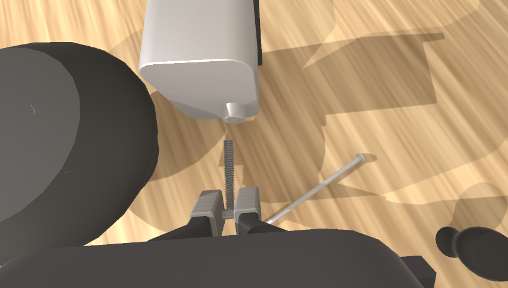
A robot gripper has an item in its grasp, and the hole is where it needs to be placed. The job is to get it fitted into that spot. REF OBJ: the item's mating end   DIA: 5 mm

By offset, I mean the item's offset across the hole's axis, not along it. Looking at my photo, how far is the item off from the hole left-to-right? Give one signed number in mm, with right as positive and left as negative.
-2.8 mm

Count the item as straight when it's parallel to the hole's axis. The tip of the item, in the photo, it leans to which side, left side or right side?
left

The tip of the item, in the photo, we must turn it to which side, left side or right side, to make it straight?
right
